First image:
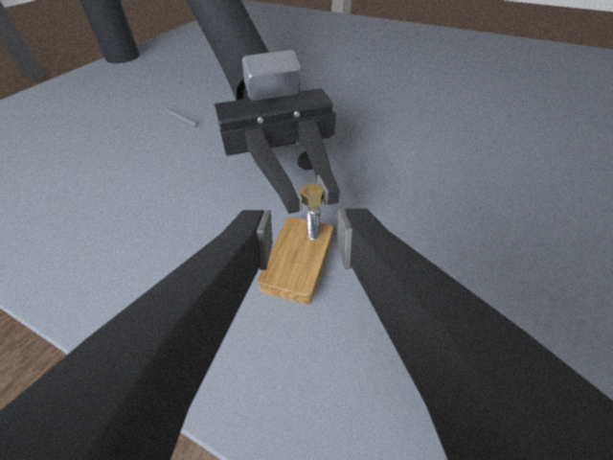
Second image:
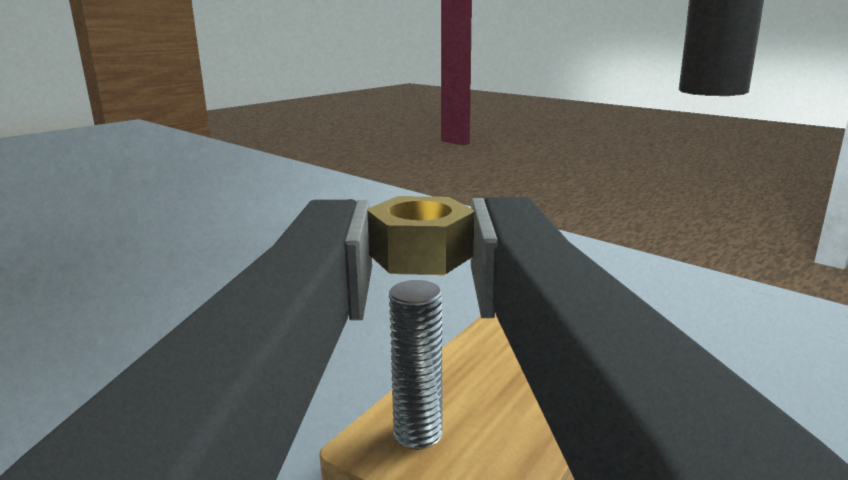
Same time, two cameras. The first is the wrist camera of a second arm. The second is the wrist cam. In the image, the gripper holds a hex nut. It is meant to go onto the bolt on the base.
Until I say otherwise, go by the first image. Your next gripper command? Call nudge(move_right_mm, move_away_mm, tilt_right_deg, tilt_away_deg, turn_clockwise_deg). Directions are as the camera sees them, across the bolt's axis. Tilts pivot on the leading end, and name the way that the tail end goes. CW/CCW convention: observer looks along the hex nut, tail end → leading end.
nudge(1.8, -1.9, 1, 0, 0)
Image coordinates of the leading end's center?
[311, 199]
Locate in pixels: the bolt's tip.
[314, 208]
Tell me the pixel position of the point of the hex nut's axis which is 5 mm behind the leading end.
[311, 194]
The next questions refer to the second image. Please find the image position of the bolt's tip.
[415, 290]
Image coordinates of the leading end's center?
[420, 256]
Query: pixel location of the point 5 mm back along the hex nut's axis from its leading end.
[420, 229]
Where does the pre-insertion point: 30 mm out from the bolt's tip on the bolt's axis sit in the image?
[412, 125]
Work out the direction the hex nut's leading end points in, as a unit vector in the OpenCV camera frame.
[0.00, 0.94, 0.35]
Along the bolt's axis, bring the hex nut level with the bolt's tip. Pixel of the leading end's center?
[421, 296]
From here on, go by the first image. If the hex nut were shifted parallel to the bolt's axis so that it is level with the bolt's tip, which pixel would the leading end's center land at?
[311, 206]
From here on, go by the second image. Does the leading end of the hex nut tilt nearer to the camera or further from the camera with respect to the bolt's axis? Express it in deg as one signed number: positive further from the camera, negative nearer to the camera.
0
